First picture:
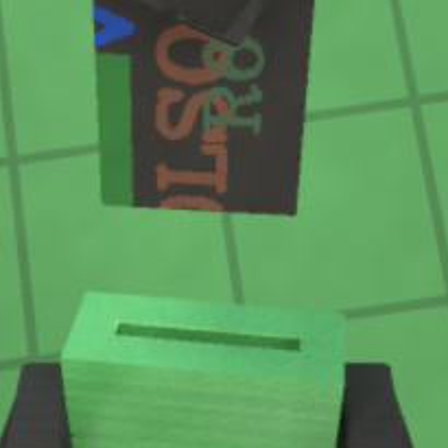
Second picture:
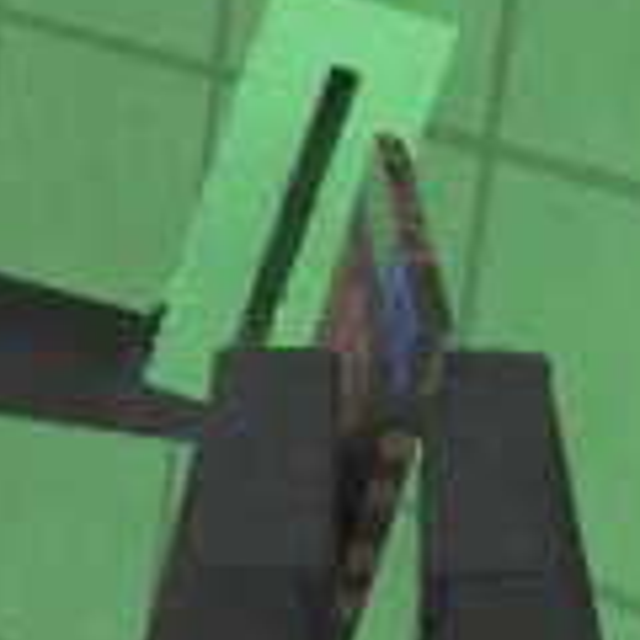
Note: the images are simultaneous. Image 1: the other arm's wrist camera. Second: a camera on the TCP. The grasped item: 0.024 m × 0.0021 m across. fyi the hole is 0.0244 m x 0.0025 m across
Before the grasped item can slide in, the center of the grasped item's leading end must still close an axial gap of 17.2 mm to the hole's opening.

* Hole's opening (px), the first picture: (207, 334)
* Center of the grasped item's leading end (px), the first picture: (199, 207)
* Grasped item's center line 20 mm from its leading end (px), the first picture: (202, 46)
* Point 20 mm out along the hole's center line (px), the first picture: (209, 205)
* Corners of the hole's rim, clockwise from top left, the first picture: (118, 320), (300, 337), (299, 349), (114, 332)
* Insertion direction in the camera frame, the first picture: [-0.02, 0.79, 0.61]
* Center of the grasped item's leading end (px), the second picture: (342, 288)
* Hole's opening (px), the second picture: (297, 211)
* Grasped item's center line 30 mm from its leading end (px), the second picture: (374, 496)
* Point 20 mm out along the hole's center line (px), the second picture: (281, 308)
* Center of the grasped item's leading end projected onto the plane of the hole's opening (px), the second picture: (350, 207)
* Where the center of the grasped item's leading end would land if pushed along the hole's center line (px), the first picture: (198, 315)
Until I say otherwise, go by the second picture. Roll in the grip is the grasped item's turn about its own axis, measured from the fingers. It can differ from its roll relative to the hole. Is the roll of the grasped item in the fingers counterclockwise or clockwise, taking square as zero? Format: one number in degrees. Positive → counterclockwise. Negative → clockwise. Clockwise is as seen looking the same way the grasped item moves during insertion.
-15
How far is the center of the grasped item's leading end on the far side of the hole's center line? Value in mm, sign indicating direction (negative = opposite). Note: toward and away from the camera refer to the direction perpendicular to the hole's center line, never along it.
-0.9
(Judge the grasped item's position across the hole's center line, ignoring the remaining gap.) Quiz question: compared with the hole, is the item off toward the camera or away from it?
Toward it
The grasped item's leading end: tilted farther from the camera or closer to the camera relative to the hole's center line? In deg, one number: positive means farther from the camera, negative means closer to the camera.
-1
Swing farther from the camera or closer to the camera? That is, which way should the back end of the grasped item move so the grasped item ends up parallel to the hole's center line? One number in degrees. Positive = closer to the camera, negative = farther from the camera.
1
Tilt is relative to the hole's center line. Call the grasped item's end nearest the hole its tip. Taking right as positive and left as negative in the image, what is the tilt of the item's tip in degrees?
-6°
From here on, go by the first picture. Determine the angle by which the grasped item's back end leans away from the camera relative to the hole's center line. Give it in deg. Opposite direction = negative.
6
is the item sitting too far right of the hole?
no
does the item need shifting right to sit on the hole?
yes
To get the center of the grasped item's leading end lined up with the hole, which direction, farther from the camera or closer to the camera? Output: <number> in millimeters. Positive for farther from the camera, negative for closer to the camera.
-4.0
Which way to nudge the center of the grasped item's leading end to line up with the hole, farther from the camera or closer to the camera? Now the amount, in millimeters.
Closer, 4.0 mm
